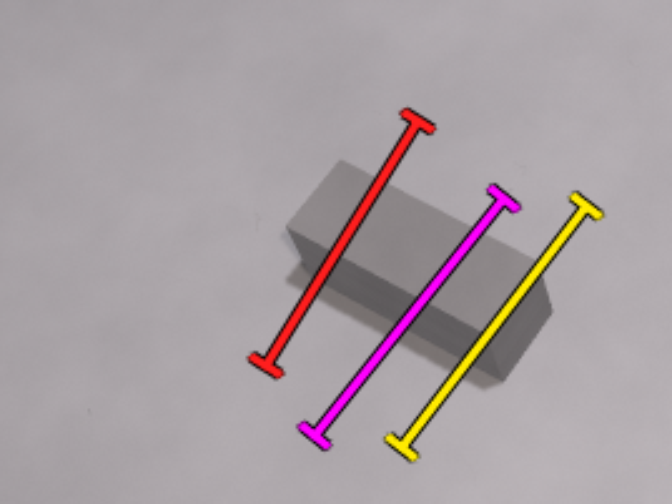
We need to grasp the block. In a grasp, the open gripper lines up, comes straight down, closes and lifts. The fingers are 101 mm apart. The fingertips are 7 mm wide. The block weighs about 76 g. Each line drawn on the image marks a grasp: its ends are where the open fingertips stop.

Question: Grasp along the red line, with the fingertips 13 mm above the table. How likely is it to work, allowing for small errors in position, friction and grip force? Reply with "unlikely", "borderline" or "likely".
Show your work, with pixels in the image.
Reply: Open fingertips: (265, 365) and (417, 121)
Way in: clear.
The fingers overlap it by 23 mm from their tips.
Width at the pads: 29 mm
Once gripped, the pads press on it about 5° from head-on.
Weight: about 76 g
Center of mass: (421, 269), 33 mm horizontally from the middle of where it's gripped
The pads can hold that.
Answer: likely
